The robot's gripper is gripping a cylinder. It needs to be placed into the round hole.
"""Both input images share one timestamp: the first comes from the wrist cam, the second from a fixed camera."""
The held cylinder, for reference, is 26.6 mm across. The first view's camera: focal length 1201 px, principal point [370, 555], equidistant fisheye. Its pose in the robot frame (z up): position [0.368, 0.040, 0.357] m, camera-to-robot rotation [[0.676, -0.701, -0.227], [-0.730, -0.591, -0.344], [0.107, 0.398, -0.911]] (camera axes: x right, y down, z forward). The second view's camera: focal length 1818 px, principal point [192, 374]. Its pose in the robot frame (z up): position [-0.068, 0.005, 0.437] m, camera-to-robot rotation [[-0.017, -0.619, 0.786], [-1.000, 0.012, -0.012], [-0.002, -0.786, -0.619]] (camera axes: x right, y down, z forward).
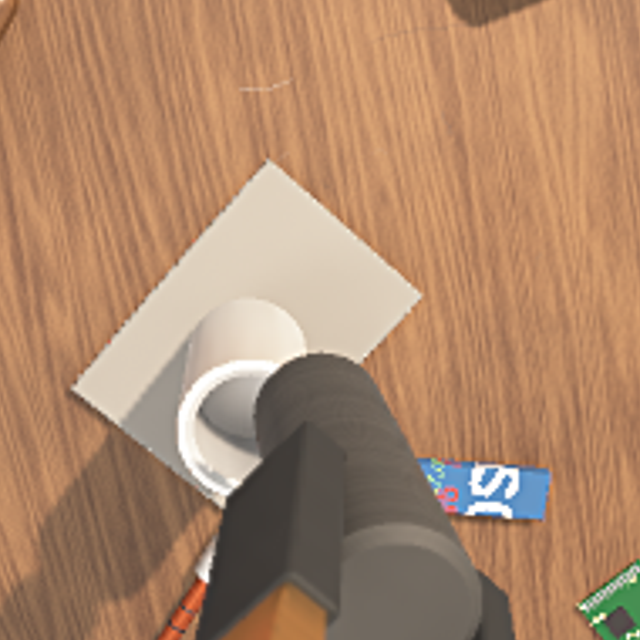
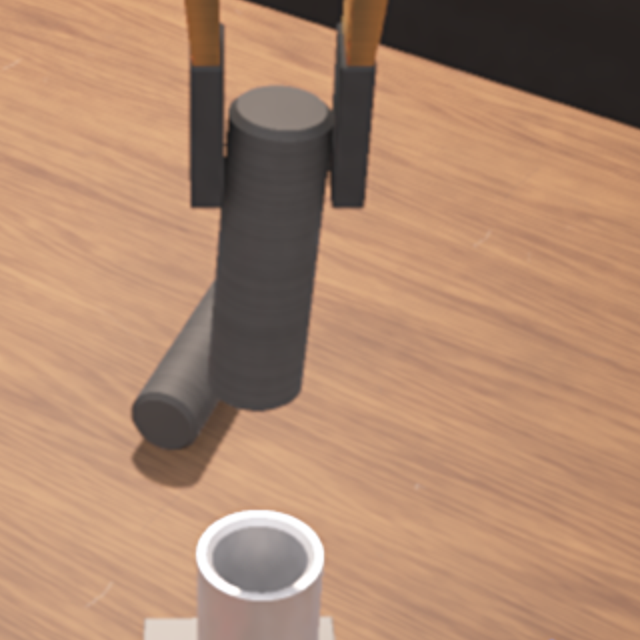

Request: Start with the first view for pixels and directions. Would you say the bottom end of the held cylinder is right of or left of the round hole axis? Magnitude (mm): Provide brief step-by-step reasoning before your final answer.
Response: Tip at [317, 412], round hole at [250, 431]
Gap along the axis ≈ 43.0 mm
Pushed straight in, it lands at [305, 360]
Its miss has a component of 63.9 px right
Scale that way ≈ 4.18 px/mm
Offset = 63.9 / 4.18 = 15.3 mm
So: Right, 15.3 mm
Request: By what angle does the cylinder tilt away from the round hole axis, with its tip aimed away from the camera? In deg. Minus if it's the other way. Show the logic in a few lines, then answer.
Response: Tip at [317, 412]
50 mm back along its center line: [352, 509]
If it were straight, that would be at [337, 499]
The difference has a component of 11.2 px farther from the camera
At about 5.63 px/mm, that's 11.2 / 5.63 = 2.0 mm
Its back end leans asin(2.0 / 50) = 2° that way, so its tip points closer to the camera
So: -2
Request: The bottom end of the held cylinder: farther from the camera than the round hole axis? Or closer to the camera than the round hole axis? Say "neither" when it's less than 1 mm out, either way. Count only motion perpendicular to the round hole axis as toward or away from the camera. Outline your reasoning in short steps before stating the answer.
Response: The first view: tip at [317, 412], round hole at [250, 431]
The second view: tip at [253, 386], round hole at [260, 553]
Let g be the gap along the axis, d the offset away from the first view's camera, and s the offset to the right in the first view
s ≈ 15.3 mm
In the first view it looks -3.3 mm out along the axis: 0.3 g + 0.95 d - 0.08 s = -3.3
In the second view it looks 46.1 mm out along the axis: 0.72 g - 0.43 d + 0.55 s = 46.1
Solving: g = 42.9 mm, d = -15.7 mm
So: Closer
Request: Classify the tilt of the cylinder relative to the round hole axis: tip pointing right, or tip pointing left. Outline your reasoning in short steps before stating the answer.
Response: Tip at [317, 412]
50 mm back along its center line: [352, 509]
If it were straight, that would be at [337, 499]
The difference has a component of 13.9 px right
At about 6.05 px/mm, that's 13.9 / 6.05 = 2.3 mm
Its back end leans asin(2.3 / 50) = 3° that way, so its tip points left
So: Left
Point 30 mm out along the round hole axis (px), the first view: [252, 473]
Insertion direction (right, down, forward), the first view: [-0.11, -0.40, 0.91]
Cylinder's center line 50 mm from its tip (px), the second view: [269, 235]
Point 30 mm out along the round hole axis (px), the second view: [262, 473]
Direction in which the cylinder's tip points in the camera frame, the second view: [-0.06, 0.79, 0.61]
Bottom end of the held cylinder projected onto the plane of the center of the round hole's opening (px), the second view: [251, 501]
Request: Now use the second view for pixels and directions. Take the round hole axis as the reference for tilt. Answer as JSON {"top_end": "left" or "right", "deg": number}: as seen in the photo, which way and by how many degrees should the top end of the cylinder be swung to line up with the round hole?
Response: {"top_end": "left", "deg": 3}
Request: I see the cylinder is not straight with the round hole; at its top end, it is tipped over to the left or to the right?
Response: It is tipped to the right.
